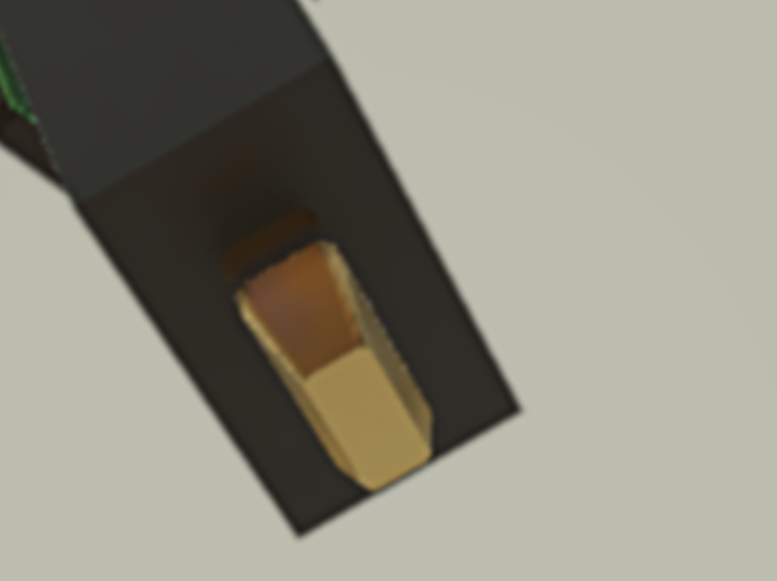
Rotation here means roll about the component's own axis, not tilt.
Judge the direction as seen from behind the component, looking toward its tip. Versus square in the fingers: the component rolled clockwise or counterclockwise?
counterclockwise
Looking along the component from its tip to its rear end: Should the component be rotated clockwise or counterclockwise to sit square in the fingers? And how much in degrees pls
counterclockwise, 18°
